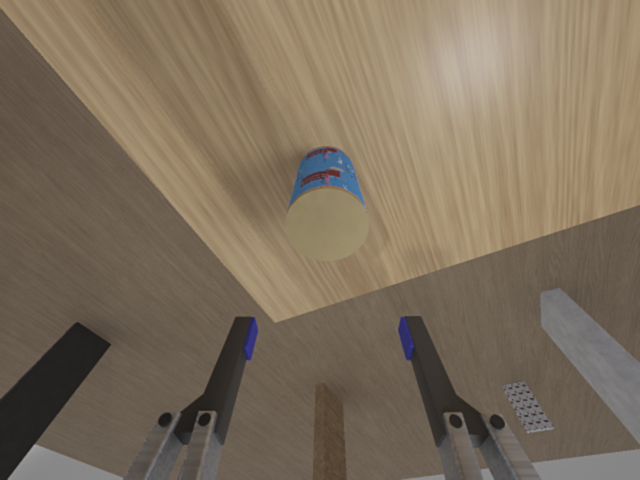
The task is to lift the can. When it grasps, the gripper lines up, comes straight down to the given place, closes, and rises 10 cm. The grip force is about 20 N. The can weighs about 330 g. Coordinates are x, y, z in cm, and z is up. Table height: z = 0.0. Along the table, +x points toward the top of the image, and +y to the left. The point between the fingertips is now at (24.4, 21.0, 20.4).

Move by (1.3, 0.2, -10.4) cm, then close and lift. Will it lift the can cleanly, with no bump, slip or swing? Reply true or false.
true

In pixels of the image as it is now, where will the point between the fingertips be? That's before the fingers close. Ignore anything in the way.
(323, 214)
